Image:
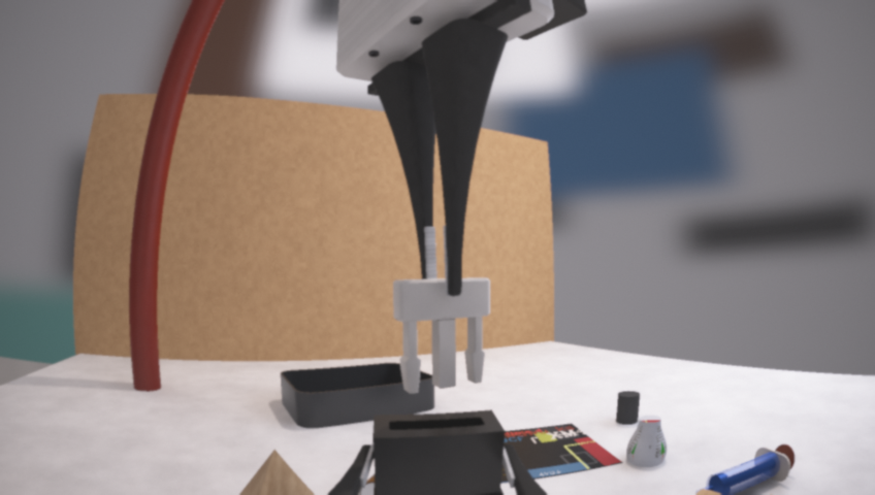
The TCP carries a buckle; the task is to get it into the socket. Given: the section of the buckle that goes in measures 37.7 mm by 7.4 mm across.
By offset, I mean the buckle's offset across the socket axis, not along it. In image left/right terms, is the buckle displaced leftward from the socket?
No
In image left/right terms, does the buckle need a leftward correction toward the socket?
Yes
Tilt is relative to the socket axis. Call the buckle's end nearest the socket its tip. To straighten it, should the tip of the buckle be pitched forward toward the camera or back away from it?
The tip should be pitched back away from the camera.
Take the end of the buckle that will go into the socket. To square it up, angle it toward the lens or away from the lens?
Away from the lens
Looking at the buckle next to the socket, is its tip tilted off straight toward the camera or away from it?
Its tip is tilted off toward the camera.
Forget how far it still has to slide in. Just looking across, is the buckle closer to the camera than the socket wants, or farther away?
farther away
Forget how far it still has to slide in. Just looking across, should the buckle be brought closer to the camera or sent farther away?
closer
